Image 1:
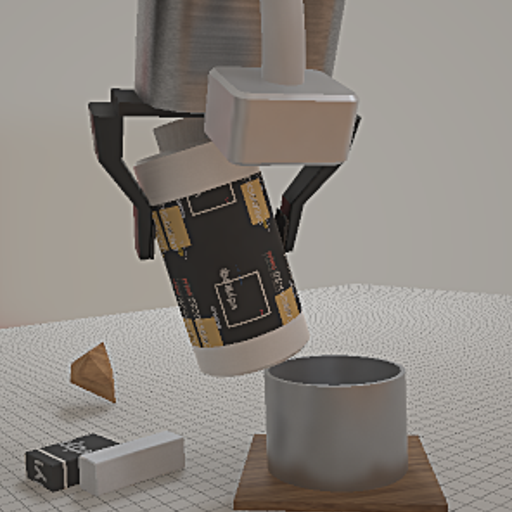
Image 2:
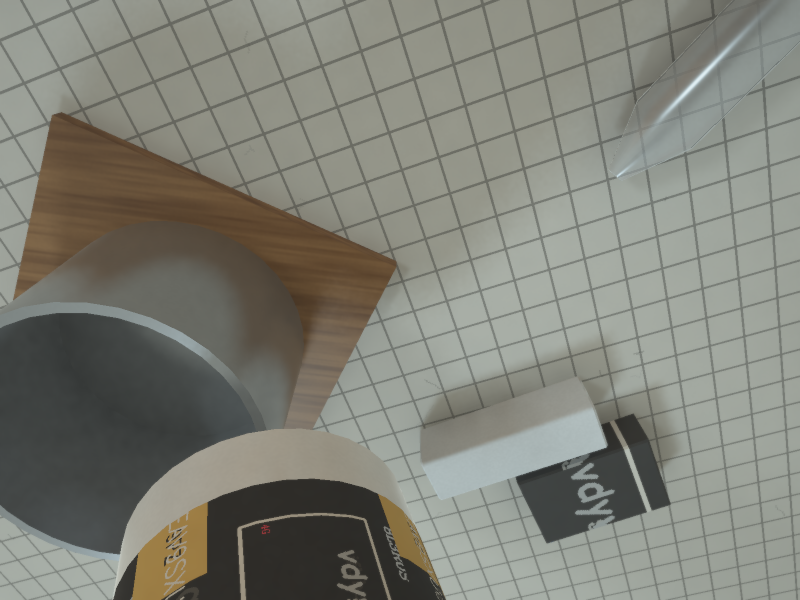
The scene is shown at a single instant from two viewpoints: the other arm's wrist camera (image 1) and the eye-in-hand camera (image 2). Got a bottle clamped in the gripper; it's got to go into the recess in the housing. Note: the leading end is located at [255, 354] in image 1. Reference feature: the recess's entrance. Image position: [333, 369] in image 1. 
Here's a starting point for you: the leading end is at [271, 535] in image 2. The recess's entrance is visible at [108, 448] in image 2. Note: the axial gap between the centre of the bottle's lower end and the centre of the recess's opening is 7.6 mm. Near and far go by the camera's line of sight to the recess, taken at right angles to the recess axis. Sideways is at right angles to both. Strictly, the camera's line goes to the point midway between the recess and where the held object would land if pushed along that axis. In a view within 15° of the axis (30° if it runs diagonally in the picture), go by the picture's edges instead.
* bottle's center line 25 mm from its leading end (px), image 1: [240, 307]
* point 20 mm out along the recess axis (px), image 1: [332, 328]
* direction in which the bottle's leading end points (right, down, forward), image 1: [0.30, 0.94, 0.14]
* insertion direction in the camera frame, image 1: [0.04, 1.00, 0.05]
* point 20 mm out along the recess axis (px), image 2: [58, 522]
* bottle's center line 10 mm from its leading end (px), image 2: [276, 574]
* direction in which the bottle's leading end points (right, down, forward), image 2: [-0.28, -0.41, 0.87]
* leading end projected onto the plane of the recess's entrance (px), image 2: [278, 507]
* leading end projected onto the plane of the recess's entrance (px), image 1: [256, 369]
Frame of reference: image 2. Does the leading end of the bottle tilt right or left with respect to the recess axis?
left
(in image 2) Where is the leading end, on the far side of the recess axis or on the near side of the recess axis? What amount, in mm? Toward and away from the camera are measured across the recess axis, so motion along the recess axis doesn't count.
far side, 0.3 mm
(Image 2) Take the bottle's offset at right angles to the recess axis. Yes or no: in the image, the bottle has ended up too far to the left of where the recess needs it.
No
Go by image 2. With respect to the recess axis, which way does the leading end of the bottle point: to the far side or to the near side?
far side
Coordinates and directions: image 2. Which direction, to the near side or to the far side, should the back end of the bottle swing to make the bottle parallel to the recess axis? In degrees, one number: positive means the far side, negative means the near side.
+8
